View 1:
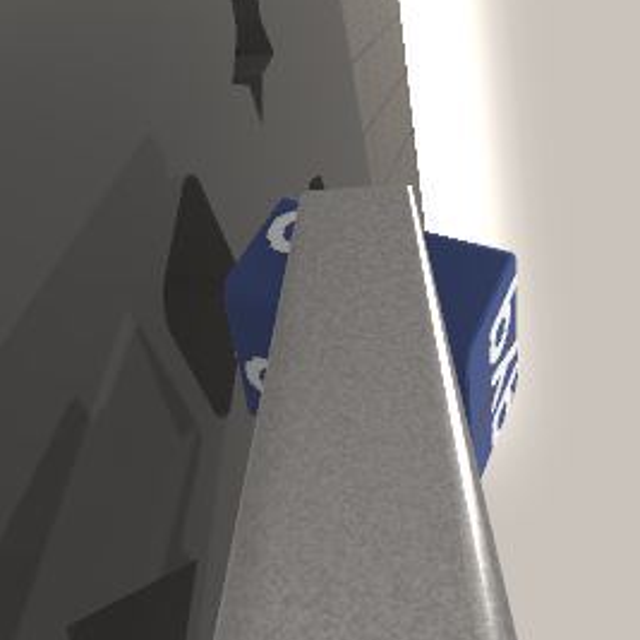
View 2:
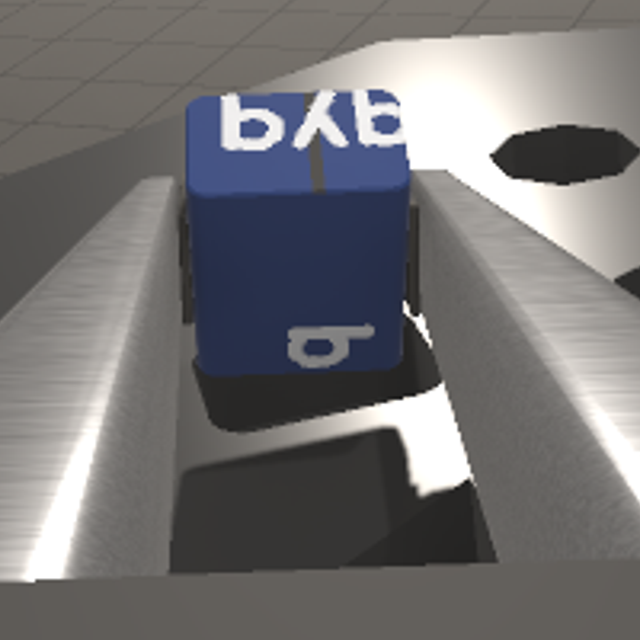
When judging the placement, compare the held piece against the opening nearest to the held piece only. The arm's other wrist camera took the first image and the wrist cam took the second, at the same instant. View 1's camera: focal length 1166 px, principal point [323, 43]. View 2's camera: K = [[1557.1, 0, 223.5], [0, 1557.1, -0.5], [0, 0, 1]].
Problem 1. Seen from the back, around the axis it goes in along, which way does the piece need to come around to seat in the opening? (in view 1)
Counterclockwise
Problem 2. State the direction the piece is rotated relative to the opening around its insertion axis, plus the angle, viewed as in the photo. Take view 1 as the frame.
clockwise, 11°
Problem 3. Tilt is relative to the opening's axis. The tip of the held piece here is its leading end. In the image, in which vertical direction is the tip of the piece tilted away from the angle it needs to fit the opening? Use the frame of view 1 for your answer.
Up
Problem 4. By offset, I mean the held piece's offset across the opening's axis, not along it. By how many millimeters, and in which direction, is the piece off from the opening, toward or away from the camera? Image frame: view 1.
3.2 mm toward the camera
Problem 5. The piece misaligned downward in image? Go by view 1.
Yes
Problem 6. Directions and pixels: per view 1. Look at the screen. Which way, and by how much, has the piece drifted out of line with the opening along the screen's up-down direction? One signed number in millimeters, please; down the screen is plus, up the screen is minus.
+1.3 mm
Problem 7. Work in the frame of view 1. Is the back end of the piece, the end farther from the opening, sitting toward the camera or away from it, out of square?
Toward the camera
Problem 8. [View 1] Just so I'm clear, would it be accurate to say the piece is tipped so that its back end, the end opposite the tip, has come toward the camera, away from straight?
Yes
